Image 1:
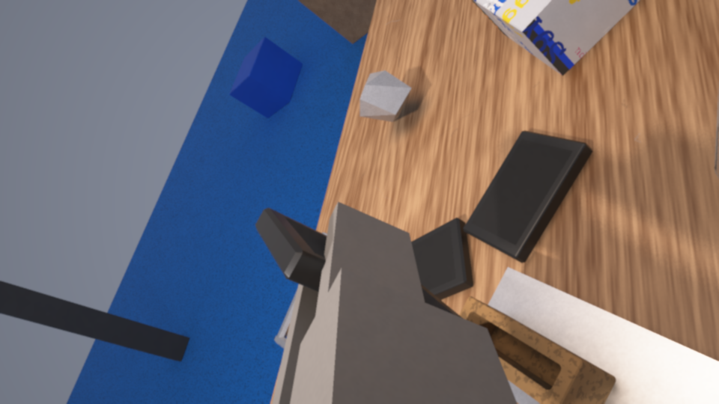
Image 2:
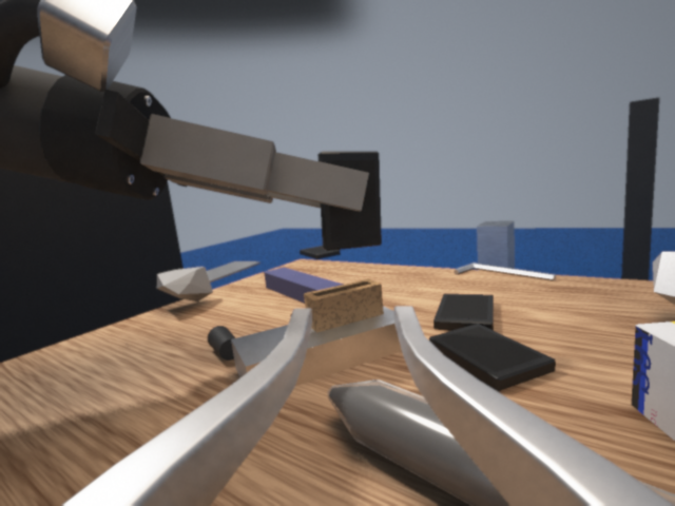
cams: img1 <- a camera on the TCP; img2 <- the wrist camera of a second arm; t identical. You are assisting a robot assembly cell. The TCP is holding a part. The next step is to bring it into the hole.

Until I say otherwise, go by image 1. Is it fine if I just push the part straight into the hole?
No. Swing the part's tail end 4° toward the viewer, pivoting on its tip. Roll it 4° anticlockwise, as seen from its tail end. Move the part 0.9 mm toward the bottom of the picture and 9.0 mm toward the viewer. Then guide it straight in.
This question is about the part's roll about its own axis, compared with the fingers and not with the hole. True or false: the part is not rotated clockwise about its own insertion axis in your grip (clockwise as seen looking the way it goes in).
True
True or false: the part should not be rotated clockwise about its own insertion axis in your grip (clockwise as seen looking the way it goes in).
False
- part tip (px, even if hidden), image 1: (436, 310)
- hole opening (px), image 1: (506, 346)
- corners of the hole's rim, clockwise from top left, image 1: (471, 310), (563, 366), (549, 392), (460, 330)
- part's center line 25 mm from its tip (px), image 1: (370, 280)
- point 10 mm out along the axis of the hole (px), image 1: (485, 337)
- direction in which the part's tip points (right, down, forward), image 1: [0.78, 0.43, 0.45]
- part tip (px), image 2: (352, 247)
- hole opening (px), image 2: (342, 288)
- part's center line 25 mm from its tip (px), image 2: (351, 205)
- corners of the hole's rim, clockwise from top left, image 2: (311, 293), (366, 281), (372, 283), (316, 296)
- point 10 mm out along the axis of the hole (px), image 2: (341, 272)
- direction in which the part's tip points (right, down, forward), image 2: [0.05, 0.99, 0.15]
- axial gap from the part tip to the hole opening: 23.2 mm
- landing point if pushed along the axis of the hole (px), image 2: (356, 285)
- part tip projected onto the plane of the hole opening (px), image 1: (484, 333)
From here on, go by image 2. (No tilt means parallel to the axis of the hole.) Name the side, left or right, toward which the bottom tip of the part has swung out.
left
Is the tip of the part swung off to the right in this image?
No.
